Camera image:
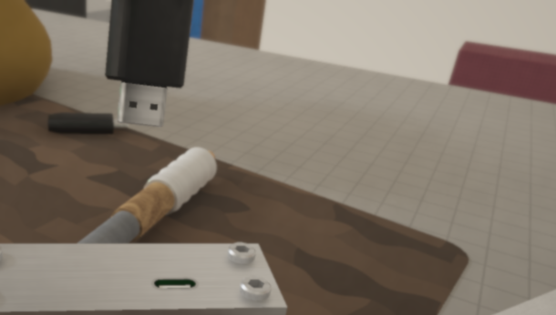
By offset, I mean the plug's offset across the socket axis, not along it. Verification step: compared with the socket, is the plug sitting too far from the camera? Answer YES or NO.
NO
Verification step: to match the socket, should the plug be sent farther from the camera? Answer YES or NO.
YES
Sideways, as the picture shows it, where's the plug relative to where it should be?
Too far left
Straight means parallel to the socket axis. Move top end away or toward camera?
toward
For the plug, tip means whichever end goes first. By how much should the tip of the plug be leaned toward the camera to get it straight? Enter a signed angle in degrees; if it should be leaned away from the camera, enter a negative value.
-16°
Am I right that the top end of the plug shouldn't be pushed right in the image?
Yes
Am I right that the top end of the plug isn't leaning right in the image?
No
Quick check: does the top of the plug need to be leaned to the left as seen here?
Yes.
